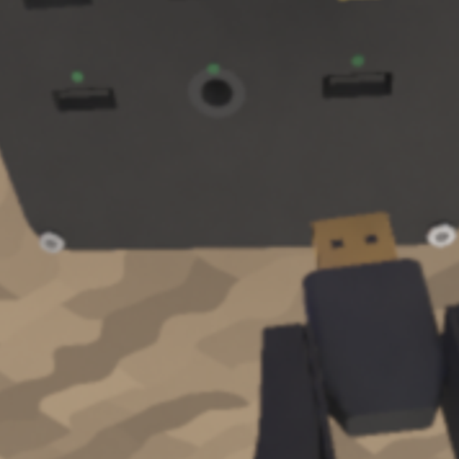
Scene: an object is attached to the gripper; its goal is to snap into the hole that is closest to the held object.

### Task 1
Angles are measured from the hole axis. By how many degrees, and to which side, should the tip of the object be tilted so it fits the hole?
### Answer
9° to the right
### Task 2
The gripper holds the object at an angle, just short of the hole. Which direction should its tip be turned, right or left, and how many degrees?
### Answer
Right, 9 degrees
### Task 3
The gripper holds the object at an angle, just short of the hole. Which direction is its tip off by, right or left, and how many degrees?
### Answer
Left, 9 degrees
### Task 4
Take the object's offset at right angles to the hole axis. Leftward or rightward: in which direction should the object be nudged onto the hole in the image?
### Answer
Rightward
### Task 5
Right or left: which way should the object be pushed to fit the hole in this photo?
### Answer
It should be pushed to the right.
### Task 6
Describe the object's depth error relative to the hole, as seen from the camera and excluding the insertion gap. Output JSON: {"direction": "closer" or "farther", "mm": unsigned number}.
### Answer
{"direction": "farther", "mm": 3.0}
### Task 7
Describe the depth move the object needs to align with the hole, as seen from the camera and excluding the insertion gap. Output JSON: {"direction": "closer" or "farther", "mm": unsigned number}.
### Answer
{"direction": "closer", "mm": 3.0}
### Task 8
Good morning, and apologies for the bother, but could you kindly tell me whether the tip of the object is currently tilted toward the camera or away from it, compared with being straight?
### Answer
Toward
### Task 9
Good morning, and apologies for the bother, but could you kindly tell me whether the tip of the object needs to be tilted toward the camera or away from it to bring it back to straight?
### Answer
Away
